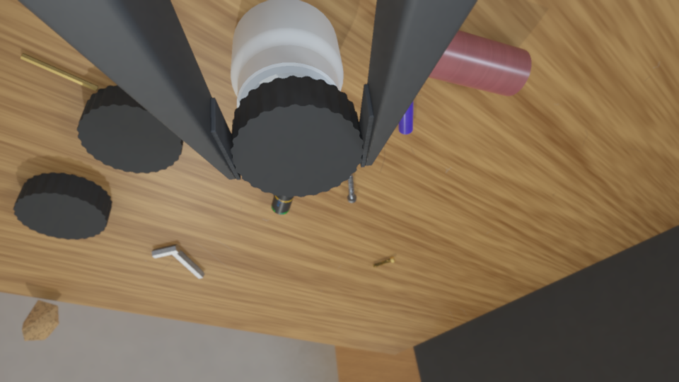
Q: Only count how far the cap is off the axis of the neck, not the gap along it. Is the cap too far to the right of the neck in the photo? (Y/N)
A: Y
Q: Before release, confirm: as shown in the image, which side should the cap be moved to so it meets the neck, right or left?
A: Left
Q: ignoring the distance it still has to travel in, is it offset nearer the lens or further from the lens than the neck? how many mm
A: nearer the lens, 1.7 mm
